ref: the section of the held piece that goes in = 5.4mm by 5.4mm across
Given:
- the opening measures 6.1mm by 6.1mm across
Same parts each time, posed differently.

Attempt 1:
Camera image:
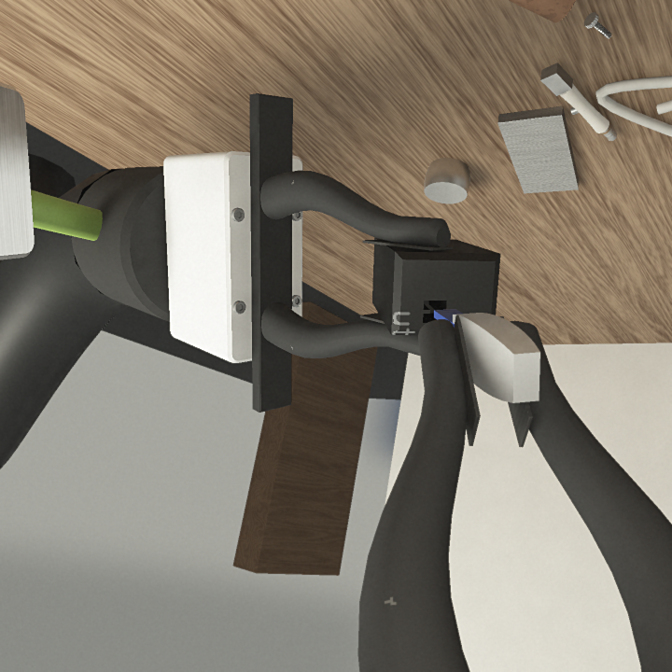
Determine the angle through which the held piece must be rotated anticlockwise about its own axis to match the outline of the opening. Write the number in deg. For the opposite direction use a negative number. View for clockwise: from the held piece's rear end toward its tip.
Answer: -4
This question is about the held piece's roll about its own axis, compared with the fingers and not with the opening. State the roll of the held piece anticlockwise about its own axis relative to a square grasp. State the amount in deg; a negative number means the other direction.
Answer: 4
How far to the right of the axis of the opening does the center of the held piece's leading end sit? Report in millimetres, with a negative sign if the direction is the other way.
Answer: 0.1
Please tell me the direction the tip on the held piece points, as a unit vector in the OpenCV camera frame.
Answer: [-0.13, -0.23, 0.96]
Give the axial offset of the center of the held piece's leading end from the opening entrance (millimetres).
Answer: 11.5

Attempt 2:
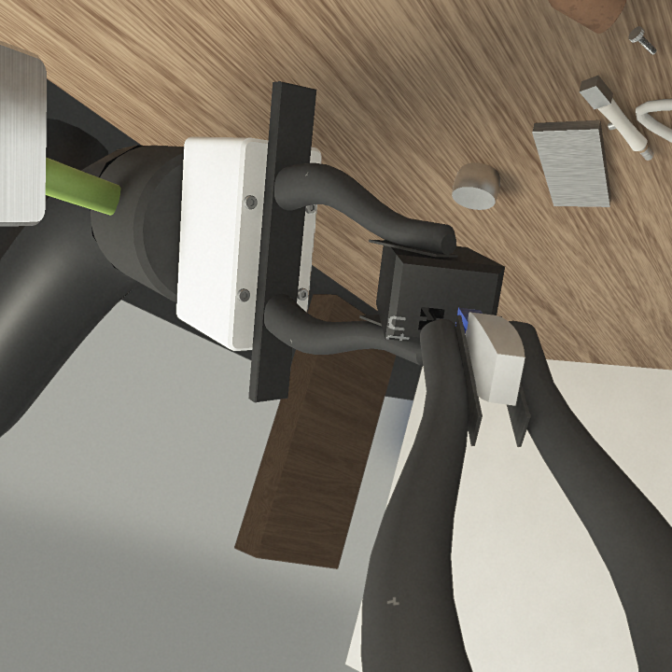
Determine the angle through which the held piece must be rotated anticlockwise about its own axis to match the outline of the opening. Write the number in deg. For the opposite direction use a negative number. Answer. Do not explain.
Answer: 0
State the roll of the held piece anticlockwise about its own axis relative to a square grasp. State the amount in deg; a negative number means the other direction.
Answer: -5
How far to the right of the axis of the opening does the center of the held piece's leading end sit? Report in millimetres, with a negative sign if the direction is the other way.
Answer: 7.9
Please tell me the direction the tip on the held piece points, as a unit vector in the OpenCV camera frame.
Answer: [0.05, -0.24, 0.97]
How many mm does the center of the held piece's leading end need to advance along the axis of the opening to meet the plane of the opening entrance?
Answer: Unclear from nearly end-on: about 0 to 14 mm. A look from the side would help.

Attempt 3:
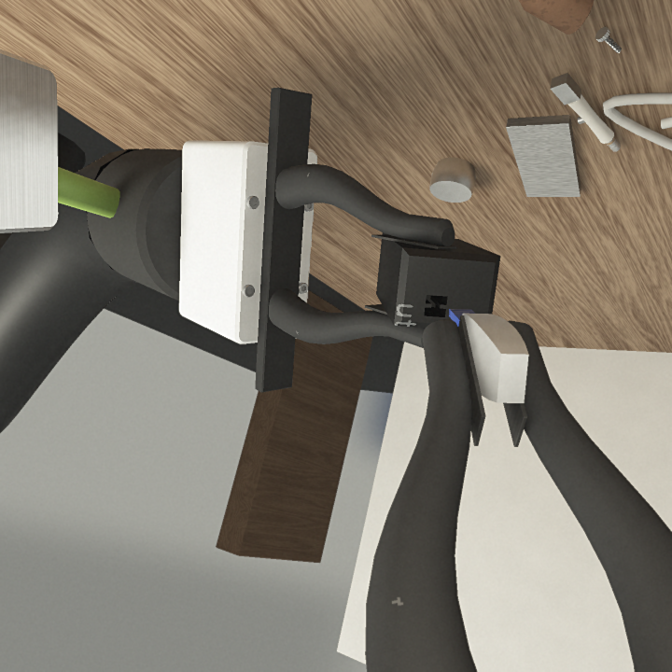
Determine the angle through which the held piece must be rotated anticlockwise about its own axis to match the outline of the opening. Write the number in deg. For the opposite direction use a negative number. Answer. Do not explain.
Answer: -4
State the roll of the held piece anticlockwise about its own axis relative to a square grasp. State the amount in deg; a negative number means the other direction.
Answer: 0
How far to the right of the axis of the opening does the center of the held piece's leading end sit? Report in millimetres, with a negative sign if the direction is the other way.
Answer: 1.3
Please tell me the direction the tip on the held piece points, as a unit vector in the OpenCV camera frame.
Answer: [-0.01, -0.23, 0.97]
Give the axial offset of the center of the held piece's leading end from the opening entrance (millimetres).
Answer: 23.0

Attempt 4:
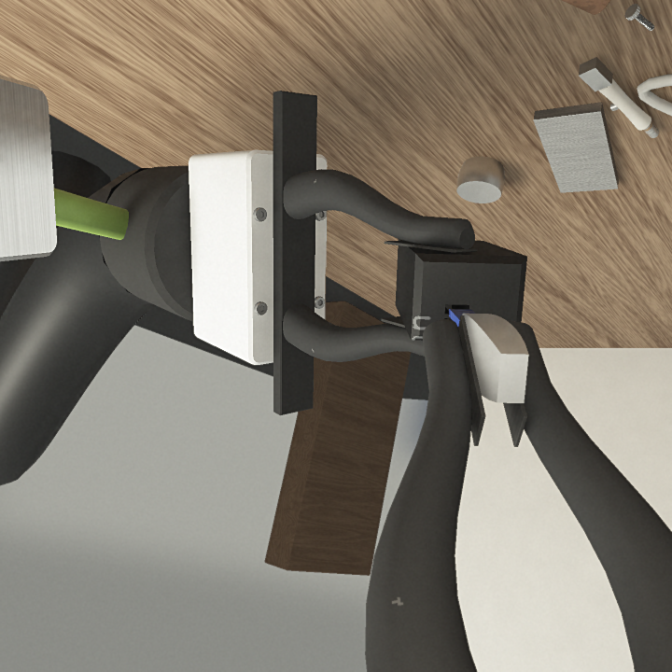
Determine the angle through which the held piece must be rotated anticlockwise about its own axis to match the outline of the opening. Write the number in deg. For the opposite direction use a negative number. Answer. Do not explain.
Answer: 0
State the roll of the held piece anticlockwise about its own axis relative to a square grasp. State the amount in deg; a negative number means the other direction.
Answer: 0
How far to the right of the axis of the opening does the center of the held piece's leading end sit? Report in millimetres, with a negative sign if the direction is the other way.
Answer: 0.0
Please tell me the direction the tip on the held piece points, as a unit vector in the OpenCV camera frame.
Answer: [-0.01, -0.23, 0.97]
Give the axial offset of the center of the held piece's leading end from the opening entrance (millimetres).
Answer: 4.1

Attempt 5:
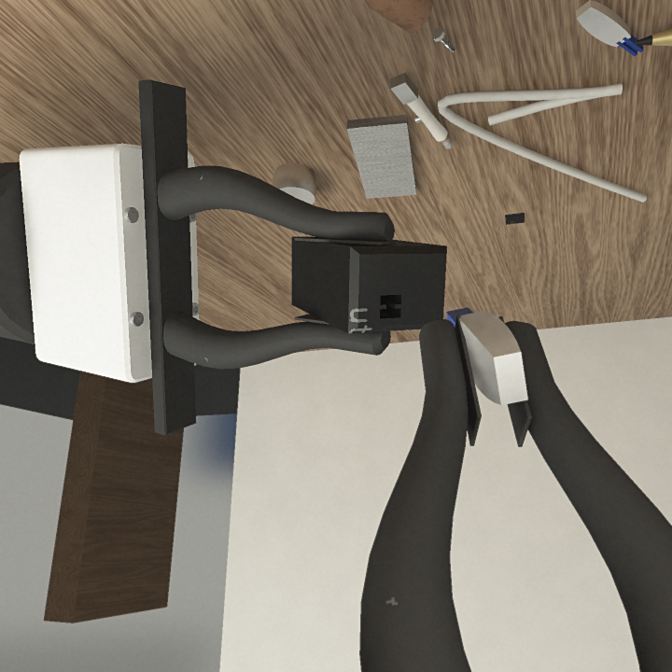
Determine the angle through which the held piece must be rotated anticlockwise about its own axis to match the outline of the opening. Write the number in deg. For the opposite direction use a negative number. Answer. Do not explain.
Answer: -13
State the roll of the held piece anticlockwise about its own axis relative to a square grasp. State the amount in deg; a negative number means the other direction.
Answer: 13
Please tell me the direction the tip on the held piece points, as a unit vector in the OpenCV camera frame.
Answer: [-0.01, -0.23, 0.97]
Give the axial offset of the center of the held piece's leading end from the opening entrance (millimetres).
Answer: 14.1

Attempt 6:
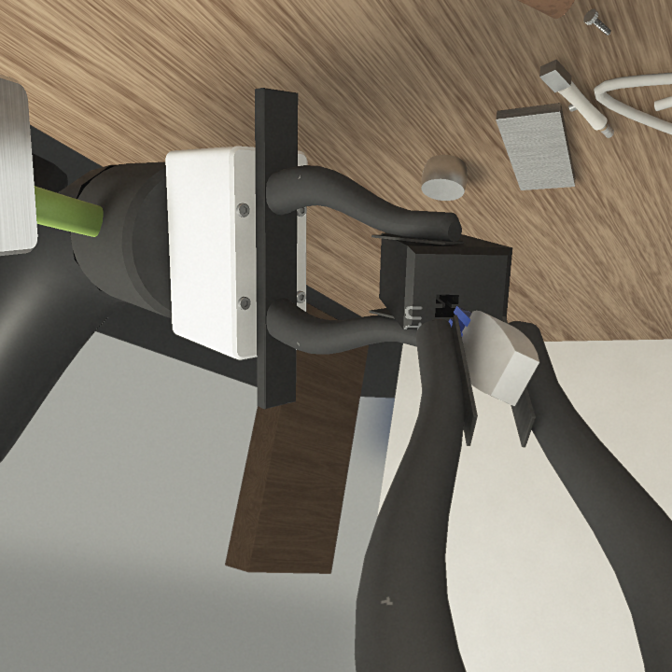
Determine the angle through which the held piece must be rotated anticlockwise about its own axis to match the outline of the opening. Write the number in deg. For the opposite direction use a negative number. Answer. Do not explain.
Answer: 24
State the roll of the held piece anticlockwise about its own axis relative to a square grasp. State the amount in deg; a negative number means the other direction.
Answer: -24
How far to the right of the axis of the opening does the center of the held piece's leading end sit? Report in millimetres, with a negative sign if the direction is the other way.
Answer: 0.9
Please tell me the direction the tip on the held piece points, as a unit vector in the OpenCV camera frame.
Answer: [-0.01, -0.23, 0.97]
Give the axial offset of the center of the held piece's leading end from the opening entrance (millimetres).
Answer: 11.4
